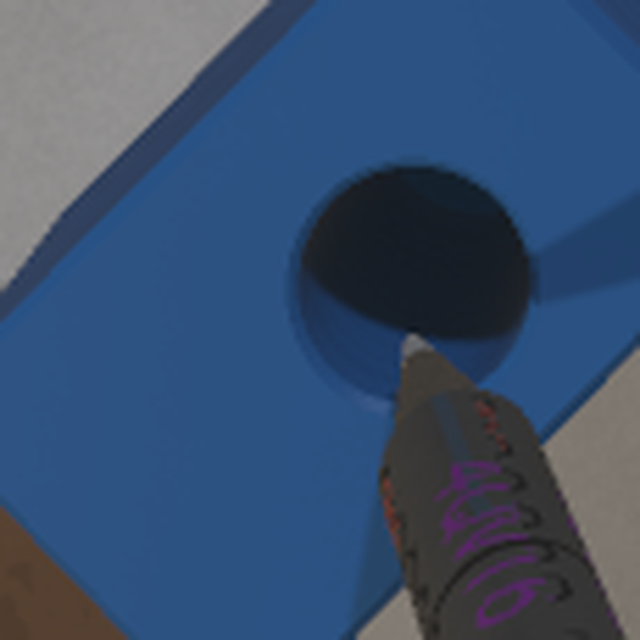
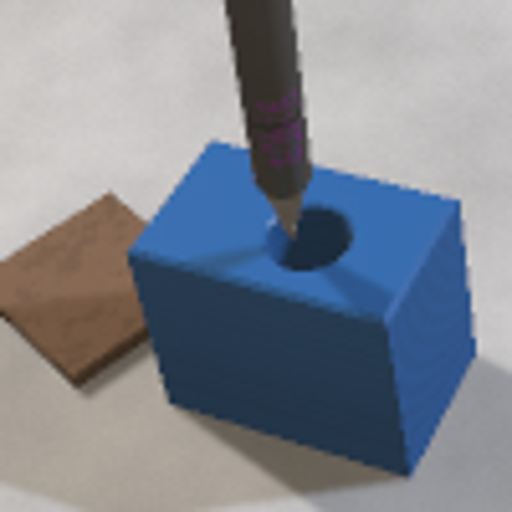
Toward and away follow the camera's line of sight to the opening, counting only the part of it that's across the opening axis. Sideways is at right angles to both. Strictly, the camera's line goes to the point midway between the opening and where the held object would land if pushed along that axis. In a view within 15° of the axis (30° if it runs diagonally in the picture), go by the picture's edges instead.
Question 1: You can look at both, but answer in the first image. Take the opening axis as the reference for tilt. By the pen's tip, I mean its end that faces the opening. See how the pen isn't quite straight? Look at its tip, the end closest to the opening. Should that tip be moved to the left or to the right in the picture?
Right

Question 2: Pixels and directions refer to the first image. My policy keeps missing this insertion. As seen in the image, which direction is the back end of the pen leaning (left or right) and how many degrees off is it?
Right, 14.9 degrees

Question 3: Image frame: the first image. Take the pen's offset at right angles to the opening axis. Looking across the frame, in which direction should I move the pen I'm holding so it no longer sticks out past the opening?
To the left.

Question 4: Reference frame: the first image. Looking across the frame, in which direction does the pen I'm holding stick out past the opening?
To the right.

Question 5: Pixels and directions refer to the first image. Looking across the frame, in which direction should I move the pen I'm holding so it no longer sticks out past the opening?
To the left.

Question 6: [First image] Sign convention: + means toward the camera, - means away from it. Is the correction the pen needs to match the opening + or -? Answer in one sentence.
The correction is +.

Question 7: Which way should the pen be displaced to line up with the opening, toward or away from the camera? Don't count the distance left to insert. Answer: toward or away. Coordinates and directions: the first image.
toward

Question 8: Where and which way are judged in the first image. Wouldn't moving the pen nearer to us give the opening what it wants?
Yes
